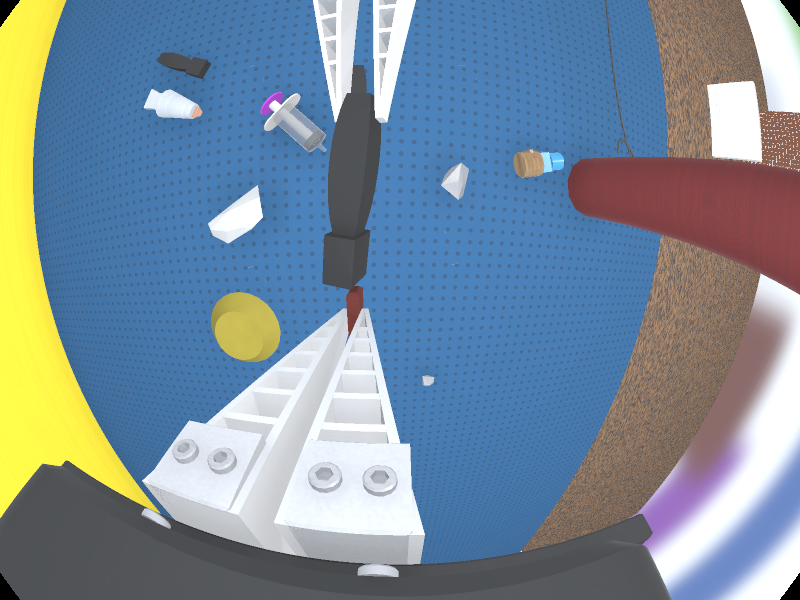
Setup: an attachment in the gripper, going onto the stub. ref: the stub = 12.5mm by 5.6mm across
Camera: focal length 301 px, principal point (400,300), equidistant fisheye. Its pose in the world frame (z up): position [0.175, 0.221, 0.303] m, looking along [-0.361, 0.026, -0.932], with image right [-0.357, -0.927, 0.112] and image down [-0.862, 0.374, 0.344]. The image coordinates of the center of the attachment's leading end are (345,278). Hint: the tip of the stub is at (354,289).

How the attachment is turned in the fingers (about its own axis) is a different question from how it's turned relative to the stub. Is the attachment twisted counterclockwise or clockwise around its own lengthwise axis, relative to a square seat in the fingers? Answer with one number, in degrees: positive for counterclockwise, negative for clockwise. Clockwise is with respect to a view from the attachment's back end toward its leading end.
-2.7

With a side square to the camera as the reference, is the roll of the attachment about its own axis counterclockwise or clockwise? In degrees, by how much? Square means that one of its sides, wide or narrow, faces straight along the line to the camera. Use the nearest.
20.7° clockwise

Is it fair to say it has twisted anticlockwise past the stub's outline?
No

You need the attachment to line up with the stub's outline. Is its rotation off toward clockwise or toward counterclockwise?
It's off toward clockwise.

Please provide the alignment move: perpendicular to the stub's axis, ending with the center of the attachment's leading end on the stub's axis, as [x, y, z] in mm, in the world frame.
[-1.4, -3.6, 0.3]

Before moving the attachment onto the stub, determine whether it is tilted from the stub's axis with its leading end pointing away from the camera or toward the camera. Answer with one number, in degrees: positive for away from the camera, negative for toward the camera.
8.4

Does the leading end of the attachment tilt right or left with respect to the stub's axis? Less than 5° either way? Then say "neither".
Left

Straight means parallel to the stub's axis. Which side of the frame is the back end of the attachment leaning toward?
Right

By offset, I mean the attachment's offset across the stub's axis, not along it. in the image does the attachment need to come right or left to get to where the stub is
right

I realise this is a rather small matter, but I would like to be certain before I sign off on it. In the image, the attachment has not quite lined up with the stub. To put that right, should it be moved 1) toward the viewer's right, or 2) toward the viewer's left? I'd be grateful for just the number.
1

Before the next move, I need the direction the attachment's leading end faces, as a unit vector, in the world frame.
[-0.88, 0.46, -0.11]

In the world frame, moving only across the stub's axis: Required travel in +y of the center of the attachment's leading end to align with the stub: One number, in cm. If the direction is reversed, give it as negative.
-0.36

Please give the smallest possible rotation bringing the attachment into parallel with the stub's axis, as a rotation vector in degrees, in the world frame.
[3, 7, 7]

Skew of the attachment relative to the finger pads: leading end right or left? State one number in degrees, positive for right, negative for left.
-8.6
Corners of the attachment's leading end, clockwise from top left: (321,283), (340,268), (366,273), (350,290)
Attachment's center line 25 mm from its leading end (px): (349,221)
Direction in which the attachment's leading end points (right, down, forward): [-0.13, 0.89, 0.43]
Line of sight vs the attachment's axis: 67.4°
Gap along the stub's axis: 0.48 cm
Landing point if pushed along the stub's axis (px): (345,289)
